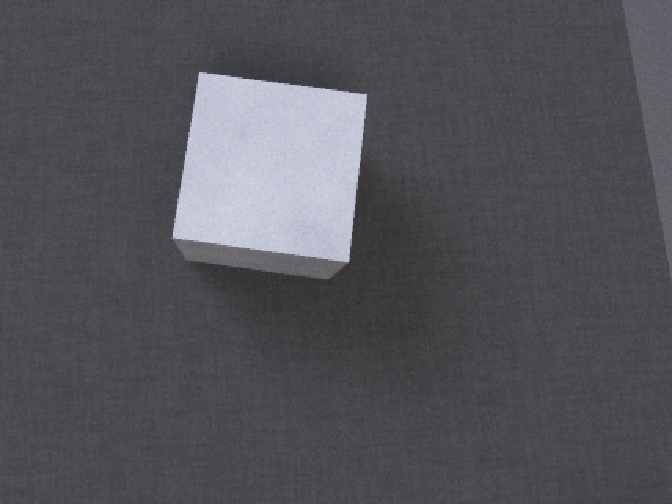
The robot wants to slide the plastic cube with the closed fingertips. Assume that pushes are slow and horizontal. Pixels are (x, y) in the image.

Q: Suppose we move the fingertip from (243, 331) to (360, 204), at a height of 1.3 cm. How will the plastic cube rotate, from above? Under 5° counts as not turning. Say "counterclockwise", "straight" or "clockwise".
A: counterclockwise
